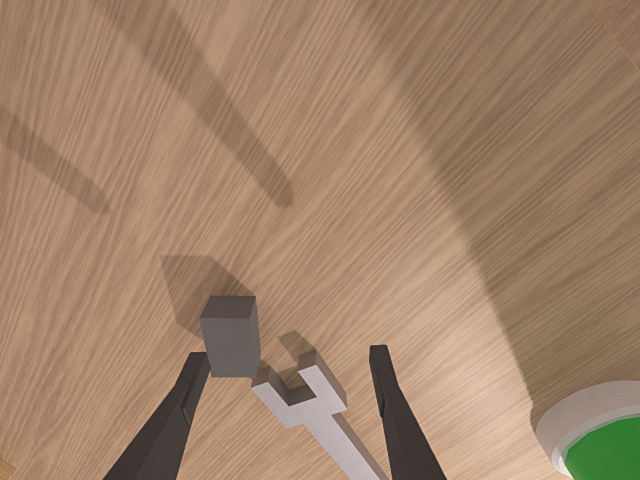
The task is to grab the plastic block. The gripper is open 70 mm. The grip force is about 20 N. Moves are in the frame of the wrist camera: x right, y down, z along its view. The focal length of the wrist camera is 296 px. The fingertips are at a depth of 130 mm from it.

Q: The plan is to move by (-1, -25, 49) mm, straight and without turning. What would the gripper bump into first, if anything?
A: The plastic block

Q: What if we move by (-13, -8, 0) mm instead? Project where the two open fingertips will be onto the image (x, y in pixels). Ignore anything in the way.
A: (179, 341) and (339, 335)

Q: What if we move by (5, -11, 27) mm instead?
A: (236, 318) and (369, 313)

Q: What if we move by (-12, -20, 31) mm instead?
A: (208, 298) and (336, 293)

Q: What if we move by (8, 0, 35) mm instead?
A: (247, 333) and (372, 328)

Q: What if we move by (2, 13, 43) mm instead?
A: (240, 351) and (360, 347)
